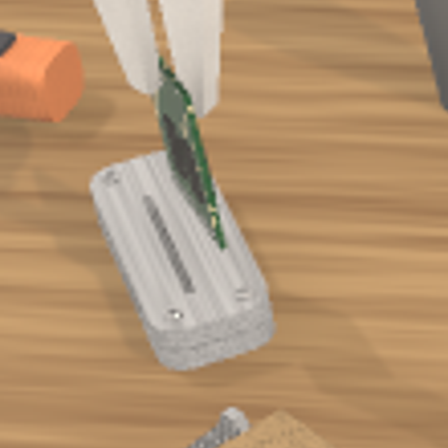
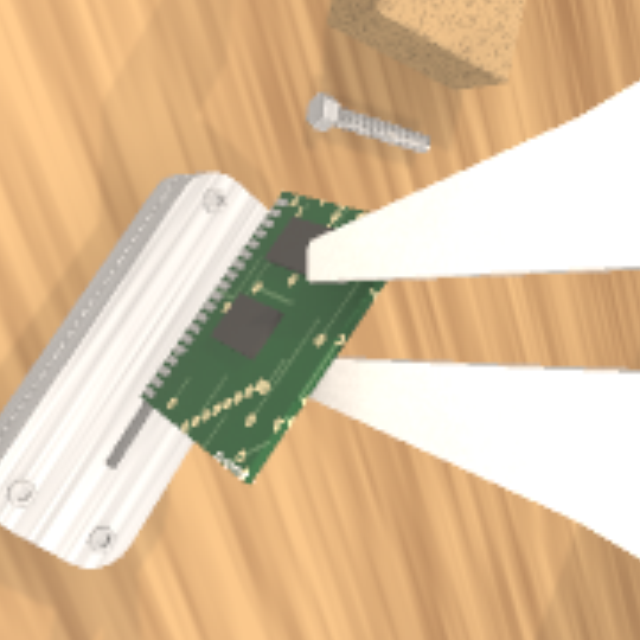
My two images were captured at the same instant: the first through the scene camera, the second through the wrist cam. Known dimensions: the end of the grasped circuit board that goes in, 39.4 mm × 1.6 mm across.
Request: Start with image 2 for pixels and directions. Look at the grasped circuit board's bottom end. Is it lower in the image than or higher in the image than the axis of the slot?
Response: higher

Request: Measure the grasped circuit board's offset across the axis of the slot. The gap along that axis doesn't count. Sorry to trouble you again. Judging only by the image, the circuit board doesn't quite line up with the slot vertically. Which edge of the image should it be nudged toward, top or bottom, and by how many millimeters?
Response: Bottom, 12 mm

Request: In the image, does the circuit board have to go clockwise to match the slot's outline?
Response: Yes.

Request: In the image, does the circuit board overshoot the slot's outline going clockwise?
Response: No.

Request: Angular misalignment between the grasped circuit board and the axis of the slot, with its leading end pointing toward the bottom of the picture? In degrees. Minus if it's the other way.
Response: -9

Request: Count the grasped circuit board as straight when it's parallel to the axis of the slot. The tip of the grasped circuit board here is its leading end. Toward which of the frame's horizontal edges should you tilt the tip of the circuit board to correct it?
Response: Toward the bottom edge

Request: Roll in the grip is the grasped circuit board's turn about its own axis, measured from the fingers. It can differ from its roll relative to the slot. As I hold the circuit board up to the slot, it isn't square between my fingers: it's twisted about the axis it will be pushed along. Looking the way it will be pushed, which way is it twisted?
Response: Clockwise

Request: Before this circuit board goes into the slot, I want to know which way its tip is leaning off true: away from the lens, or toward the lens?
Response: Away from the lens

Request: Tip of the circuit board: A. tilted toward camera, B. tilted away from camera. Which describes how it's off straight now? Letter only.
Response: B

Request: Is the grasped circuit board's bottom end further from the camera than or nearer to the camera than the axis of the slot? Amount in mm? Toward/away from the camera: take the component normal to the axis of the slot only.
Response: 2 mm nearer
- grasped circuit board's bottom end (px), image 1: [199, 214]
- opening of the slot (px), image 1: [168, 243]
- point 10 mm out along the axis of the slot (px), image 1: [159, 208]
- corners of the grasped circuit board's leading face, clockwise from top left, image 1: [173, 182], [180, 180], [227, 248], [220, 250]
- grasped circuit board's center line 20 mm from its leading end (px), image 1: [180, 135]
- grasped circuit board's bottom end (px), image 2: [215, 294]
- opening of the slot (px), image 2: [175, 363]
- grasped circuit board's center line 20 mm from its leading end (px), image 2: [272, 322]
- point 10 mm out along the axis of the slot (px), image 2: [204, 370]
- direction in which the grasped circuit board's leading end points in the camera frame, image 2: [-0.53, -0.22, 0.82]
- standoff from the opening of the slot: 13 mm
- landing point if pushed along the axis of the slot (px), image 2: [177, 289]
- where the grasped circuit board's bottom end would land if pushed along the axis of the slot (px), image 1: [209, 259]
